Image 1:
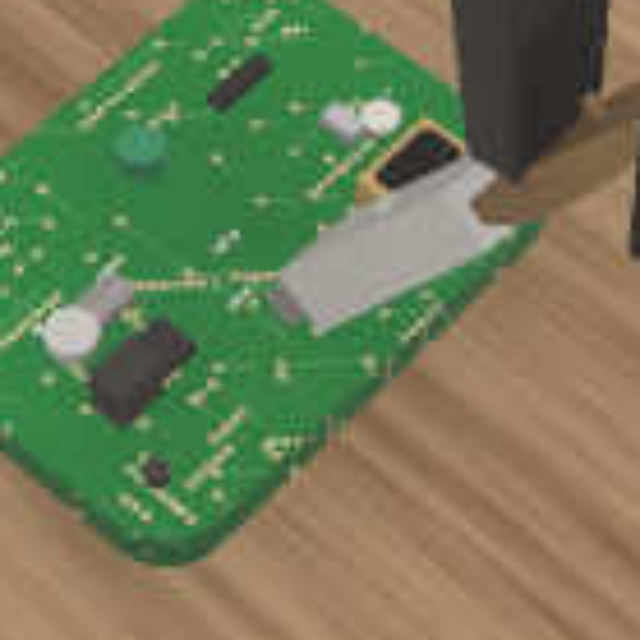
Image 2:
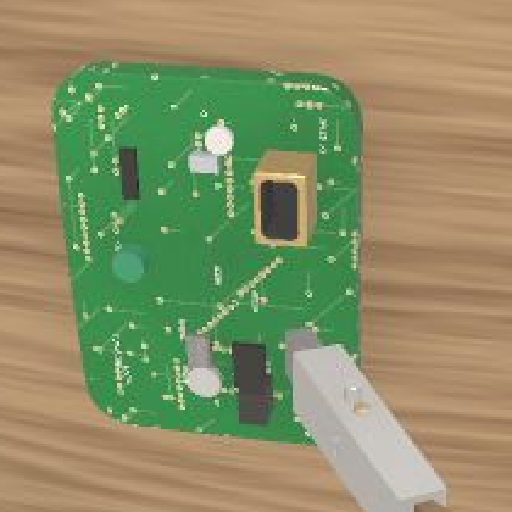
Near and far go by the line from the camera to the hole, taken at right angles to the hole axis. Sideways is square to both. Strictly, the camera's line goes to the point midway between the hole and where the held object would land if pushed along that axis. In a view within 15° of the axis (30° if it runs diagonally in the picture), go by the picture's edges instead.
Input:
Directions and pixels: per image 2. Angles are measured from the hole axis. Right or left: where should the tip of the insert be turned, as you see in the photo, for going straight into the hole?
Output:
right
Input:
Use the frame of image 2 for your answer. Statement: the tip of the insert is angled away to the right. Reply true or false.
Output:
false
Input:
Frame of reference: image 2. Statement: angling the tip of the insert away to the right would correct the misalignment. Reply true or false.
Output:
true
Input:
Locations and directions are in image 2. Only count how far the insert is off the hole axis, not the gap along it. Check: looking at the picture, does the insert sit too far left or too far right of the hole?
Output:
Too far right
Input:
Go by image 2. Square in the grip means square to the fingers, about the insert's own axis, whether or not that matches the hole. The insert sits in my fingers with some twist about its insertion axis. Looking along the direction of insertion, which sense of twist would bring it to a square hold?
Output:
Counterclockwise
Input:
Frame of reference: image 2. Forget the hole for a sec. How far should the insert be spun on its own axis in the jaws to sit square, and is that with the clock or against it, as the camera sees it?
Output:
6 degrees against the clock
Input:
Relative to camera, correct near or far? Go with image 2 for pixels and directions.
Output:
Near
